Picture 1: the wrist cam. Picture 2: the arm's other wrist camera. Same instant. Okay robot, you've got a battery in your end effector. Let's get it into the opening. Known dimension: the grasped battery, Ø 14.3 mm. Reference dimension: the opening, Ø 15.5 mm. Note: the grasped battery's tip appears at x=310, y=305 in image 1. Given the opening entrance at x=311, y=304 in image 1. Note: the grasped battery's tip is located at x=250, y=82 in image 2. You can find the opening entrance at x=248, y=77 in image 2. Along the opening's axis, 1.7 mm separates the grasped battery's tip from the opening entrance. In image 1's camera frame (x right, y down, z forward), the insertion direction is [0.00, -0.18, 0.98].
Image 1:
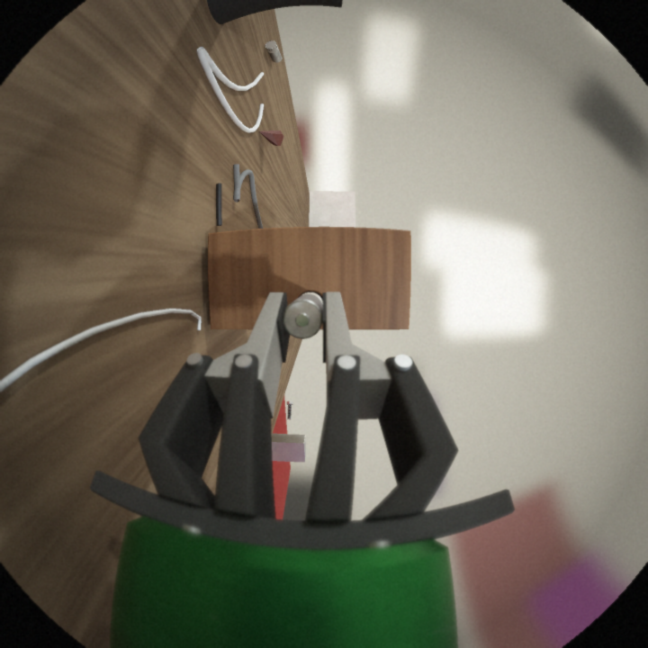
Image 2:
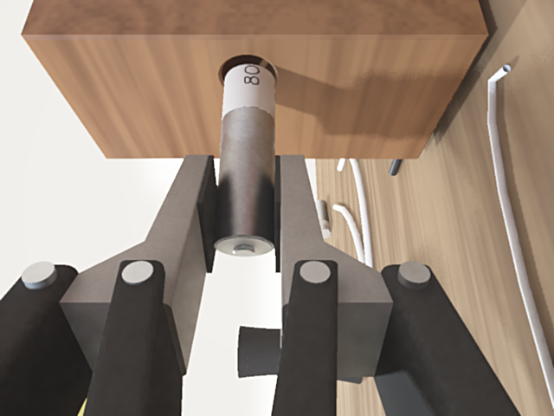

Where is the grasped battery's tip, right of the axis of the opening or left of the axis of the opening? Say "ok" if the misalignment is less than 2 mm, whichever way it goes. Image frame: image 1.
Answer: ok

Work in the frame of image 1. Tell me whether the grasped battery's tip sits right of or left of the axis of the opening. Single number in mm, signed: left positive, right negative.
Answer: 0.6

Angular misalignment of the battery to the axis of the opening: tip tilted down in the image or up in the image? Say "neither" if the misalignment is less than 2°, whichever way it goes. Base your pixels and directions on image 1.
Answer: neither

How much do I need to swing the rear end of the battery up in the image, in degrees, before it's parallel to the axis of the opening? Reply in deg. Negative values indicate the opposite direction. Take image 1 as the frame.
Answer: 0
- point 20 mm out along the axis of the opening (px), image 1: x=309, y=309
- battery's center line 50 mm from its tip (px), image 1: x=302, y=319
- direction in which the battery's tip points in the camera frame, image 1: [0.00, -0.18, 0.98]
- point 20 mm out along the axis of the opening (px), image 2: x=246, y=135
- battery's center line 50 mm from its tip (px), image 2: x=244, y=247
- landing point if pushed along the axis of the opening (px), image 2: x=250, y=77
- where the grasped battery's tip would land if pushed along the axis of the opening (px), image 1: x=310, y=304
